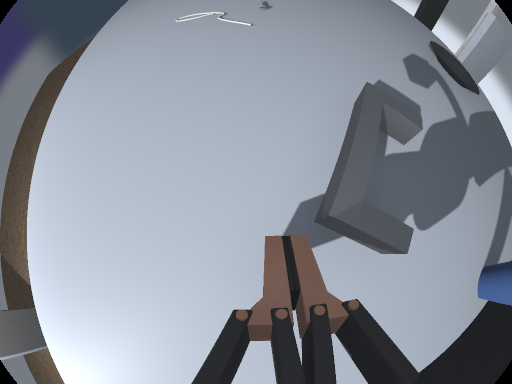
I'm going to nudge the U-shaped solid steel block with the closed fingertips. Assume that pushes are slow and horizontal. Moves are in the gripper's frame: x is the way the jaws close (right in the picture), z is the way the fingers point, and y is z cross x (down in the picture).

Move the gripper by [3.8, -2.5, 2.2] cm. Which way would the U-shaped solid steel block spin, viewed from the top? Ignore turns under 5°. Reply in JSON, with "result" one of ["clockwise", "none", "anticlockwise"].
{"result": "none"}
